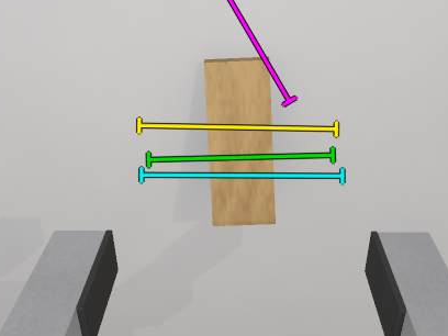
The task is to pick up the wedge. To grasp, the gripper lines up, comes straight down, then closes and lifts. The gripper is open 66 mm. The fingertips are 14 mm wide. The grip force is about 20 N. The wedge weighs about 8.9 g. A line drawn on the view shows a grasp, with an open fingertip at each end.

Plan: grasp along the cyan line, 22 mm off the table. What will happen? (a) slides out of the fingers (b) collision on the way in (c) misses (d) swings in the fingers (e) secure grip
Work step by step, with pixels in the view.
Open fingertips: (141, 174) and (342, 175)
Way in: clear.
Between the pads: nothing. They close 6 mm short of it.
Answer: c
